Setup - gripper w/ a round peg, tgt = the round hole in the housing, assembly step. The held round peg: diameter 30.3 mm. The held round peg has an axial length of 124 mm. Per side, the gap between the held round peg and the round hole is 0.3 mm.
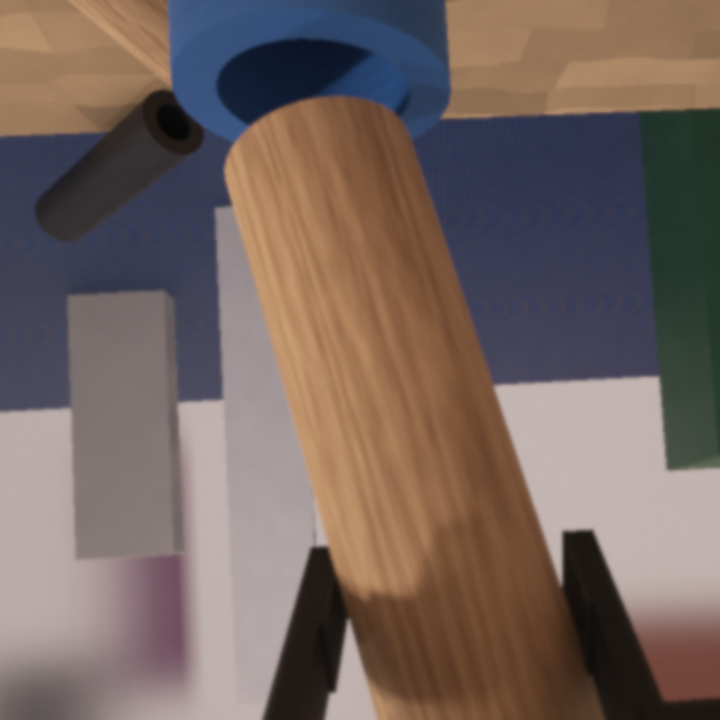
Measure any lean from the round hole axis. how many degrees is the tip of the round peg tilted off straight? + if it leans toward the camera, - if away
-11°

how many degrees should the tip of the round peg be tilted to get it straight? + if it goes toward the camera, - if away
+11°

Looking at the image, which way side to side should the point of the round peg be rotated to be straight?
Right

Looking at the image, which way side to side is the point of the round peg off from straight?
Left
